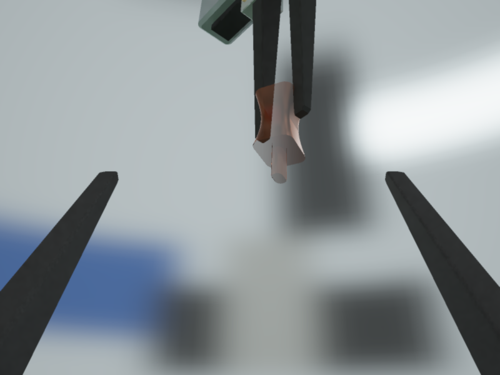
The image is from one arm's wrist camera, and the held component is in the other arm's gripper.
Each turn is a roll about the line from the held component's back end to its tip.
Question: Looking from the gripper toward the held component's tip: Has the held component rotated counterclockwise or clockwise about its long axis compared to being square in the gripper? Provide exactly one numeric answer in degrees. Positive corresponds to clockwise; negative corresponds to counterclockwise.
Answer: -23.9

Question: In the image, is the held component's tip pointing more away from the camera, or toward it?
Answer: toward

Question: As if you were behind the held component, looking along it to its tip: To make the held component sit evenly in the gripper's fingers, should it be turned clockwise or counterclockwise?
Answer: clockwise

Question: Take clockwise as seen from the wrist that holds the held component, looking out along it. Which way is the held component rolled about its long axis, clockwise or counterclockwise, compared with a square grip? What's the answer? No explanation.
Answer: counterclockwise
